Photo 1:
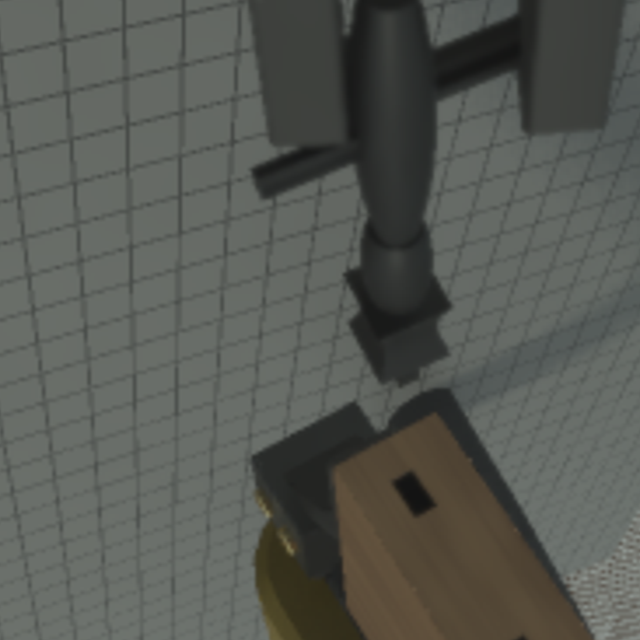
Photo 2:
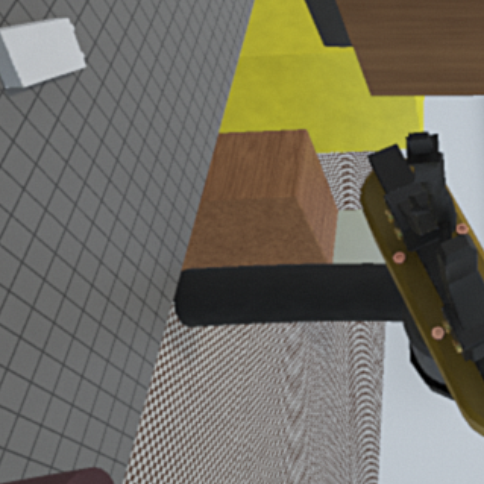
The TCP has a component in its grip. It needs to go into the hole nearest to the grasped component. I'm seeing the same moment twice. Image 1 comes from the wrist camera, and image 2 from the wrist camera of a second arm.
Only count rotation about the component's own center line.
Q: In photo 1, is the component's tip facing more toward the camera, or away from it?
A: Away
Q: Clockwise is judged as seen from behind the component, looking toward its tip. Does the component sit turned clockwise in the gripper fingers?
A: No
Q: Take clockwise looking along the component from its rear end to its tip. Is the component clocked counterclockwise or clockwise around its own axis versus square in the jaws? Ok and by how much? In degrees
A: 23° counterclockwise
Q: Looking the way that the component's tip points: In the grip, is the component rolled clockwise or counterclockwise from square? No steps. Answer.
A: Counterclockwise
